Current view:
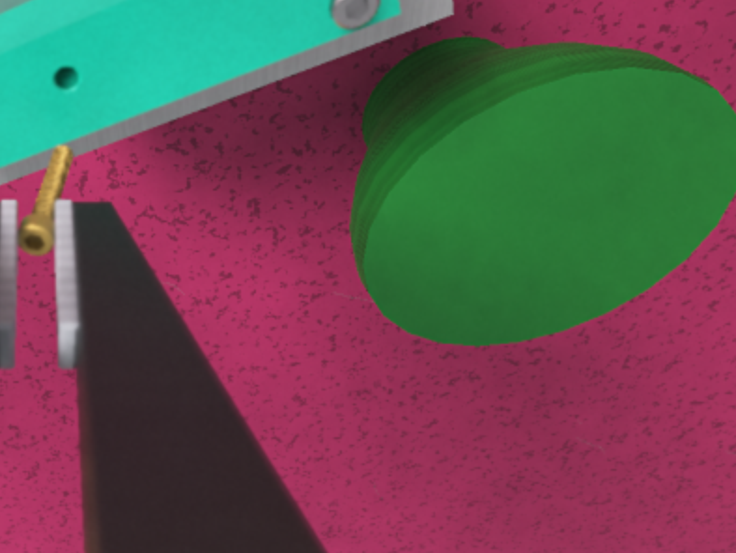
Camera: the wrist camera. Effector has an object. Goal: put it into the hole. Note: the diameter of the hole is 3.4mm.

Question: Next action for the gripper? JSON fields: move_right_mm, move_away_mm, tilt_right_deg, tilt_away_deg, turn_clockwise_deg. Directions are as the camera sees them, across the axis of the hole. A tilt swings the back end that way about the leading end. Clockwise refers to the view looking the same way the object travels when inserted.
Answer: {"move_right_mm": 1.1, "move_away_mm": -8.8, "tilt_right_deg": 12, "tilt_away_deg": 0, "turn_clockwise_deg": 0}
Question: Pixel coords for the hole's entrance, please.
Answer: (66, 79)
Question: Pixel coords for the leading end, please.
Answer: (63, 153)
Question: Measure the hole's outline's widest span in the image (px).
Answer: 25 px
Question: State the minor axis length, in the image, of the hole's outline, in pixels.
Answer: 22 px
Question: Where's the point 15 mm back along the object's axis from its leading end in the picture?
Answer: (42, 218)
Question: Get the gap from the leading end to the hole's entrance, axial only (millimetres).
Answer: 5.1 mm
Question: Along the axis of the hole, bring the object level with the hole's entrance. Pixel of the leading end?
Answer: (62, 135)
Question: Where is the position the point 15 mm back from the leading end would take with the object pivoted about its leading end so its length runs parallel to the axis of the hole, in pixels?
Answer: (66, 218)
